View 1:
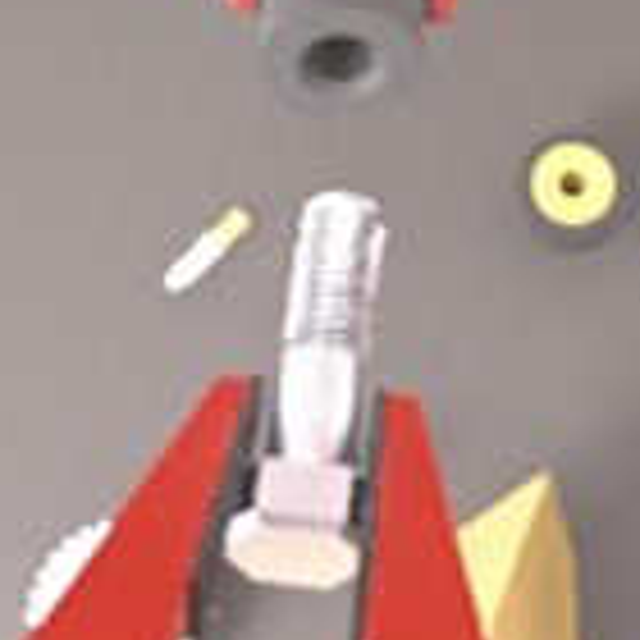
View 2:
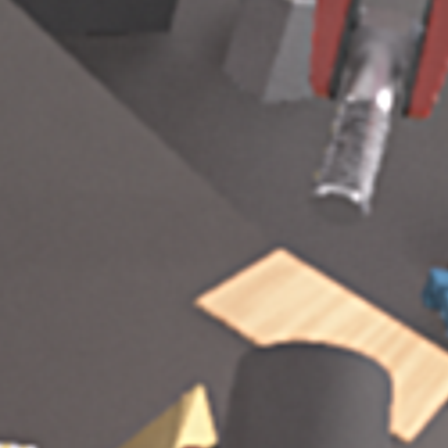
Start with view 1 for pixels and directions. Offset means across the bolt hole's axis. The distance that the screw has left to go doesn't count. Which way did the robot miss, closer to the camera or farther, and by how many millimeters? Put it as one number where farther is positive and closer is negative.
-4.9 mm

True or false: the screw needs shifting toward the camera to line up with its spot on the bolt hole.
False

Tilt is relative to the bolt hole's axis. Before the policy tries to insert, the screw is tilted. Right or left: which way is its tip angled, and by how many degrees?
Right, 6.5 degrees
